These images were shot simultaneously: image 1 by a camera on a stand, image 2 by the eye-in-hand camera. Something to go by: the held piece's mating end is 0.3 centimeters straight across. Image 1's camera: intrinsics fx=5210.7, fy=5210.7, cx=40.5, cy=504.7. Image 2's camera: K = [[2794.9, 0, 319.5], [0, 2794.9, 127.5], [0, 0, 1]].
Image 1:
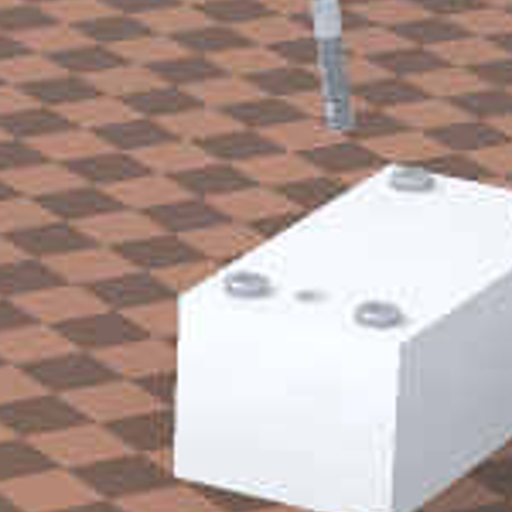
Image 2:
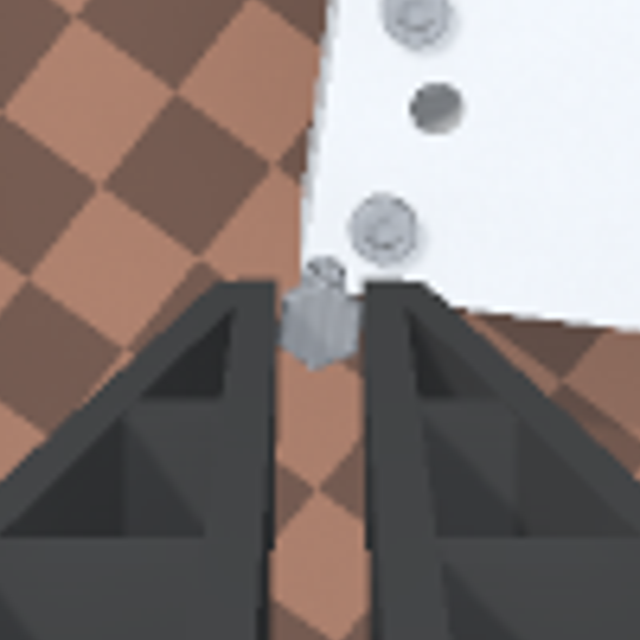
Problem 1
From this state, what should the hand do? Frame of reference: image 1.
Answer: Tilt the held piece's tail end 10° right and 3° towards the camera, pivoting on its leading end. Shift the held piece 2 mm left and 10 mm away from the camera. Then slide it straight in.
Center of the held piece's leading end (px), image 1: [340, 127]
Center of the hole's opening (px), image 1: [313, 296]
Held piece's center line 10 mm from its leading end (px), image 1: [329, 39]
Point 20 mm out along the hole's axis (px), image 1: [320, 128]
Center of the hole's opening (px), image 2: [437, 108]
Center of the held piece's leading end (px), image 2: [323, 276]
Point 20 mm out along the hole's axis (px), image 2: [449, 186]
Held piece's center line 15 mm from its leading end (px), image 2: [321, 312]
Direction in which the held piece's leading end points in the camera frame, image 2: [0.01, -0.09, 1.00]
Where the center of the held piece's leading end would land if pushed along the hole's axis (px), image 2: [323, 176]
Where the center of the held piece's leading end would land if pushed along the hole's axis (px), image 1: [331, 328]
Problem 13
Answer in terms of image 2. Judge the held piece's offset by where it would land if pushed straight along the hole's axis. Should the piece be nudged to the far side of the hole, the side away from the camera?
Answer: No
